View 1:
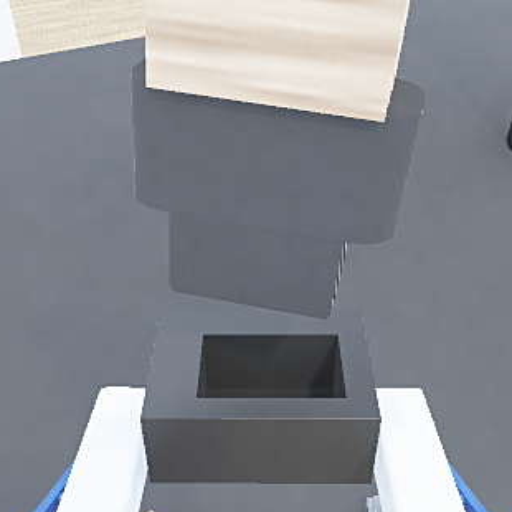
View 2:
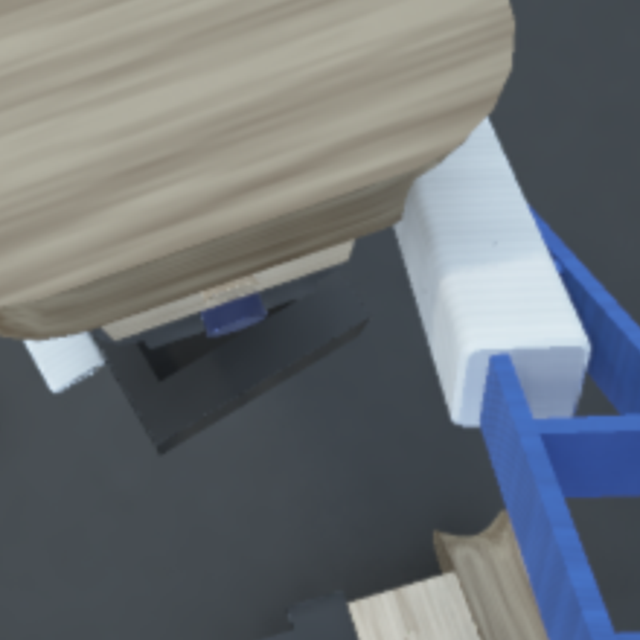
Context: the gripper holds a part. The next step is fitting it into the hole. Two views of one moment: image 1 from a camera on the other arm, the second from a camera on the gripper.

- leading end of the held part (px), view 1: [260, 278]
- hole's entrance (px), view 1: [270, 364]
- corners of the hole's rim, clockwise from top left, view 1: [203, 334], [337, 334], [346, 398], [196, 398]
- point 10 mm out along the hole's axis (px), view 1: [271, 319]
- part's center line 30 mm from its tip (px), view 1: [278, 90]
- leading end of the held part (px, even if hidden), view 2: [212, 265]
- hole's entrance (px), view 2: [198, 293]
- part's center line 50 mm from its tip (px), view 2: [193, 184]
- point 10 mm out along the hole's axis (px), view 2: [198, 279]
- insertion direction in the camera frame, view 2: [0.06, 0.34, 0.94]
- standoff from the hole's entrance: 18 mm
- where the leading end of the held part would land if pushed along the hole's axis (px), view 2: [211, 292]
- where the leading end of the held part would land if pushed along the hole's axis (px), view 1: [260, 361]

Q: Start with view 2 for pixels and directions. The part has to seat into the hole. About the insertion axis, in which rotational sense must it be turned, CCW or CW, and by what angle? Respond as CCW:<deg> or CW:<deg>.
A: CCW:12.3

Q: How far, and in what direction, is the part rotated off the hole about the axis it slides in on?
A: 12.3 degrees clockwise

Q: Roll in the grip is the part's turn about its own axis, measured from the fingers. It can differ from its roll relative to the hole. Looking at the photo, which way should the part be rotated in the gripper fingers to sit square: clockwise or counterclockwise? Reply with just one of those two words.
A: clockwise

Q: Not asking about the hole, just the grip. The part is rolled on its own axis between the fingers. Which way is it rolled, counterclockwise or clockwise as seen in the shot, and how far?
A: Counterclockwise, 16.1°

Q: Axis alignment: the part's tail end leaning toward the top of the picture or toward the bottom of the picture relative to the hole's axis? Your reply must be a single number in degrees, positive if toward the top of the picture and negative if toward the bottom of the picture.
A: -3.9

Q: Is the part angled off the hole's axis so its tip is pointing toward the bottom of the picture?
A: no

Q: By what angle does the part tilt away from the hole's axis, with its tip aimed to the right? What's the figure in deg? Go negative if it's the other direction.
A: 3.1

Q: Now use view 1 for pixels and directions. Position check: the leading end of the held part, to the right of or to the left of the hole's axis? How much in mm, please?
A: left, 2 mm

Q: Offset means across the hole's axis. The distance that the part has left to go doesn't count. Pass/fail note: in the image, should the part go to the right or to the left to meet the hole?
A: To the right
